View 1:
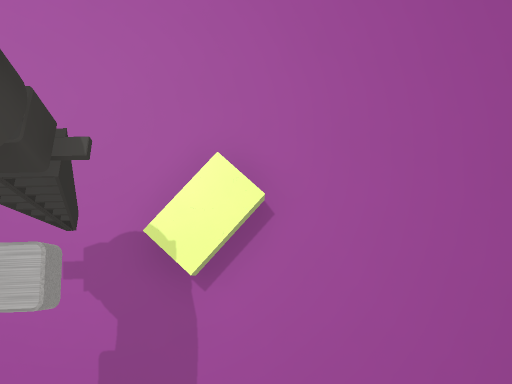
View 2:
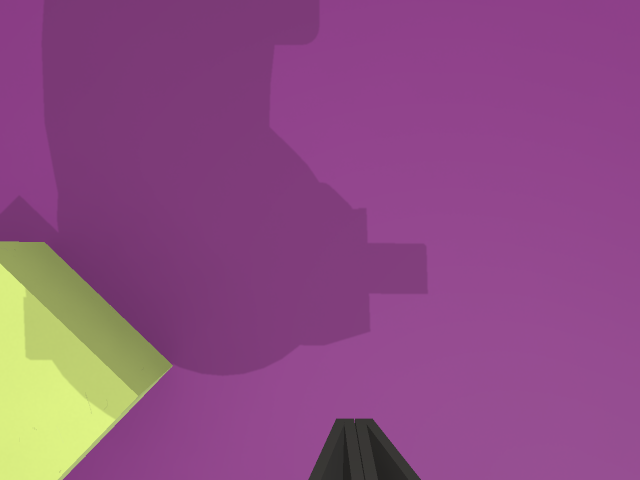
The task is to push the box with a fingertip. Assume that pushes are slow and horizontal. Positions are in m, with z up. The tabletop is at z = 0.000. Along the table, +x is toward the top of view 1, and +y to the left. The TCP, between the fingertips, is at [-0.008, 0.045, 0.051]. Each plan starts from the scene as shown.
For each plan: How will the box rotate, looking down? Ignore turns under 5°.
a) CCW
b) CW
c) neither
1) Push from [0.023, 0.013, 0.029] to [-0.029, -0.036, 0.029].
a
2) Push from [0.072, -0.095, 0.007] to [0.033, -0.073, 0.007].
c
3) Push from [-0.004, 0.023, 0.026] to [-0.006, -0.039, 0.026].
a
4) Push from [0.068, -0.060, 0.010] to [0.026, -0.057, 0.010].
b
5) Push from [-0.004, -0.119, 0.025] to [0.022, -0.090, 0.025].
a
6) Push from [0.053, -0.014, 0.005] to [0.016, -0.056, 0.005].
b
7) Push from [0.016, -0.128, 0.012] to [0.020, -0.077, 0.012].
a
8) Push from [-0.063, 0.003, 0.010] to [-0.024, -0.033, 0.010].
c
